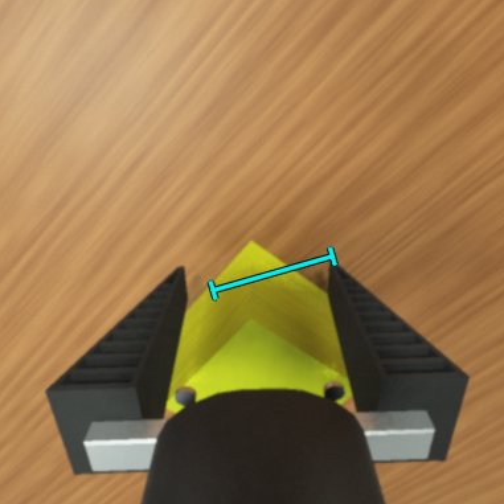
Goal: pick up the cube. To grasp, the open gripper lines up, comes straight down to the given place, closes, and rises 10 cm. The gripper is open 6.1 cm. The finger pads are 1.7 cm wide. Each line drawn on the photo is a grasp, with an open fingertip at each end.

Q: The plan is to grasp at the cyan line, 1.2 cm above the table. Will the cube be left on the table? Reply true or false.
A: true
